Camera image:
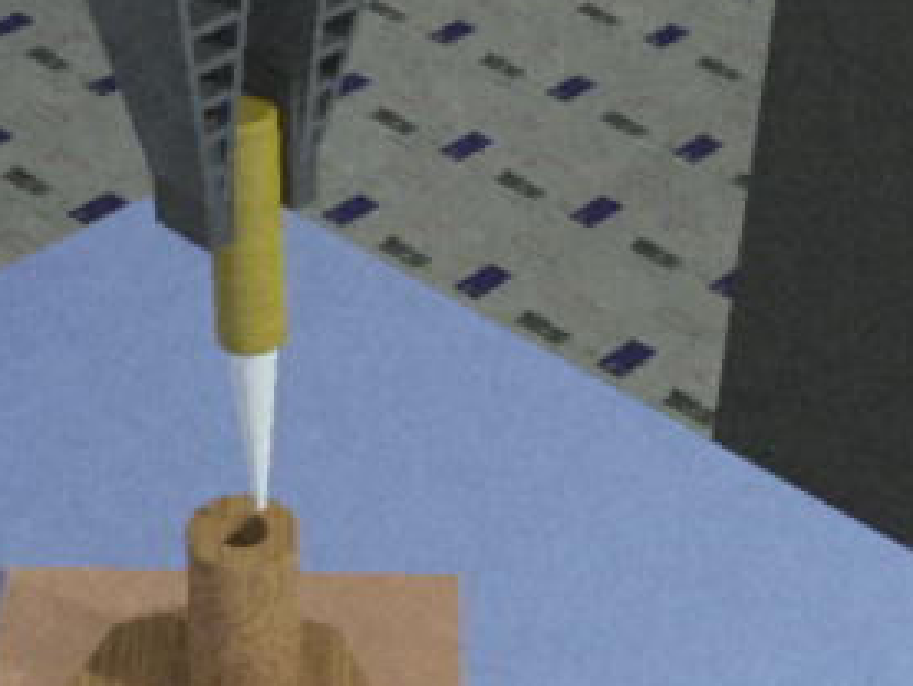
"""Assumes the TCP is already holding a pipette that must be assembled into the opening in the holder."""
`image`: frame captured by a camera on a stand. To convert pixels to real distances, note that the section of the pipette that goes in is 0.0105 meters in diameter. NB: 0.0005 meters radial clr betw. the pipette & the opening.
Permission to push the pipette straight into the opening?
No. Tilt the pipette's tail end 2° toward the camera, pivoting on its tip. Move the pipette 3.9 mm left and 0.8 mm away from the camera. Then push it straight in.
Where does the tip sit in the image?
(260, 506)
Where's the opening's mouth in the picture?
(242, 530)
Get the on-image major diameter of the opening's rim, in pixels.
54 px
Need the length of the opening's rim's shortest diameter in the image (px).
35 px
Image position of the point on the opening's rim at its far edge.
(241, 512)
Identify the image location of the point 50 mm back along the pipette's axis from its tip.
(249, 310)
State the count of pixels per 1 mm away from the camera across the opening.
3.1
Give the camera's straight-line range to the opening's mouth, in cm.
47.7 cm
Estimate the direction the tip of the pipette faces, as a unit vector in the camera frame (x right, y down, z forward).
[-0.04, 0.82, 0.57]
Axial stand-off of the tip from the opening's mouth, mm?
7.3 mm
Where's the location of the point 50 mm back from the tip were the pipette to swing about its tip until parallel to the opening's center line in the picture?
(257, 315)
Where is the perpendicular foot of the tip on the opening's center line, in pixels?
(241, 504)
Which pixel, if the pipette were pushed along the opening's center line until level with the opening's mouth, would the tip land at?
(260, 532)
